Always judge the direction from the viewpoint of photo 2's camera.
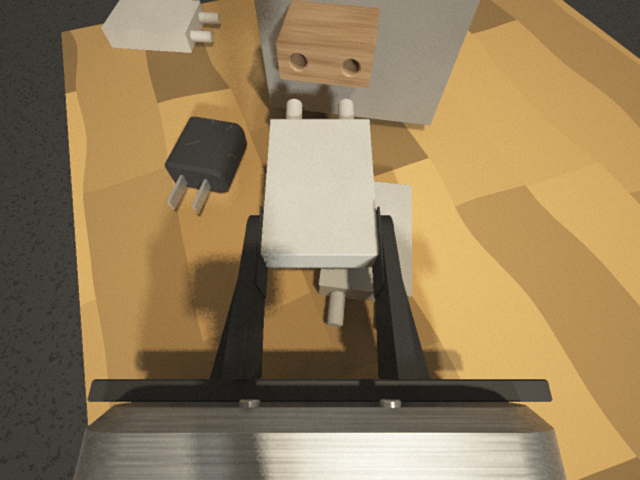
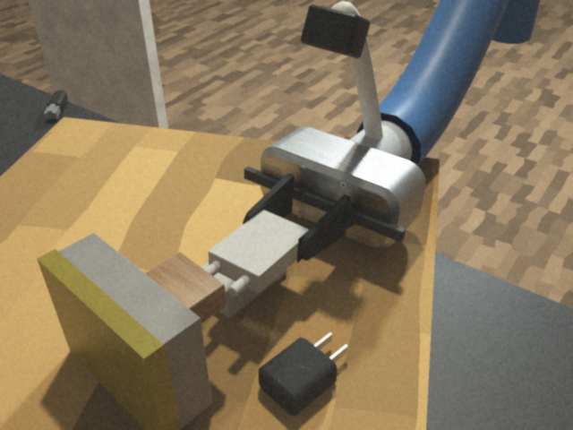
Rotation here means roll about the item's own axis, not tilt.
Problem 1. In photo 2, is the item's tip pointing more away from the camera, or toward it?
toward
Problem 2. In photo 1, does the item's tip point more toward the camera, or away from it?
away
